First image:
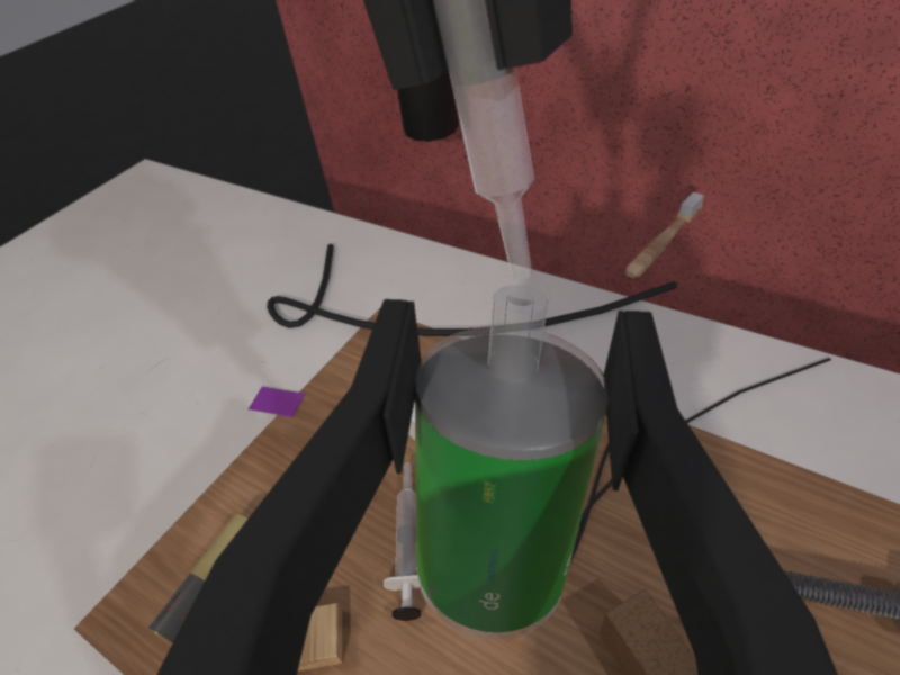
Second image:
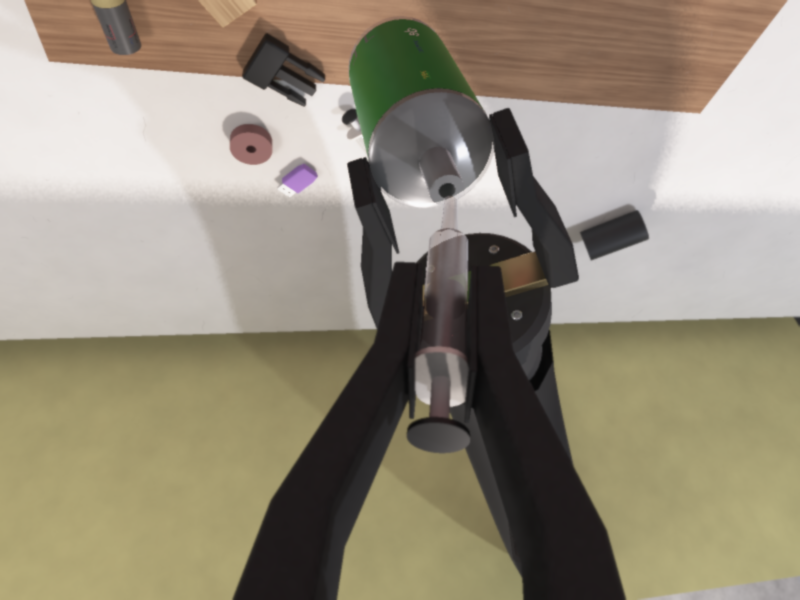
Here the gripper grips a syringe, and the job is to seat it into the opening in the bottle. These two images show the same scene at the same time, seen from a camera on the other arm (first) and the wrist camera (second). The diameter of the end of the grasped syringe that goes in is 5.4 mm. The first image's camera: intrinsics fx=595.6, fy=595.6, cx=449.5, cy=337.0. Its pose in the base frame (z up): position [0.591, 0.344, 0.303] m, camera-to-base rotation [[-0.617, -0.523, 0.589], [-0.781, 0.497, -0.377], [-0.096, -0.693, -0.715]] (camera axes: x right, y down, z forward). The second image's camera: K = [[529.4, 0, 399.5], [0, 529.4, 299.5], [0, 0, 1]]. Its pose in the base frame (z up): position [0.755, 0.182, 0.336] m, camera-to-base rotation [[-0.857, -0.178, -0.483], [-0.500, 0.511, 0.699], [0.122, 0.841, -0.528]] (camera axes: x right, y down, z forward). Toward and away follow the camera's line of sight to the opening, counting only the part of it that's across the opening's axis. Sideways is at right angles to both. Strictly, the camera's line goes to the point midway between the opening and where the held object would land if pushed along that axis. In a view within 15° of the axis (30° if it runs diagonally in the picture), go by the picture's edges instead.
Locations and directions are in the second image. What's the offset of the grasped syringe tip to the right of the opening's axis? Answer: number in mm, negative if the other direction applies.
0
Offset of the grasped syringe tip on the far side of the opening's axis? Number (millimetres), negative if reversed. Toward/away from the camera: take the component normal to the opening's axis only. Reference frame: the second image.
0
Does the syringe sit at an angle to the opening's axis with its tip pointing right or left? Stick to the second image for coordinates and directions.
Right
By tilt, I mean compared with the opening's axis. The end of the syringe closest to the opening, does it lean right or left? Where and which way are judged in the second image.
It leans right.
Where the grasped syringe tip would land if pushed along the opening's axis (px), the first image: (519, 298)
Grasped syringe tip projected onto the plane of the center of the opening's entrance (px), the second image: (446, 191)
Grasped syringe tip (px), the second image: (450, 201)
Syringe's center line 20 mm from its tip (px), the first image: (504, 185)
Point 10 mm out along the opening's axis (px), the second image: (454, 208)
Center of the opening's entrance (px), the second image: (447, 190)
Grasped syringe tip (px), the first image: (522, 275)
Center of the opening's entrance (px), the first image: (520, 298)
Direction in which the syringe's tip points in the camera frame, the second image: [0.10, -0.74, 0.66]
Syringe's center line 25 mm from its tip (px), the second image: (447, 253)
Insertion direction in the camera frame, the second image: [-0.16, -0.70, 0.69]
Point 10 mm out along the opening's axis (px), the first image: (525, 258)
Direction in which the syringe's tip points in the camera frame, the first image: [0.23, 0.82, 0.52]
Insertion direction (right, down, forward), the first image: [-0.03, 0.81, 0.58]
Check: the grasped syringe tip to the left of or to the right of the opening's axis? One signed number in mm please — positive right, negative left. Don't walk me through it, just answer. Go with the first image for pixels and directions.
0
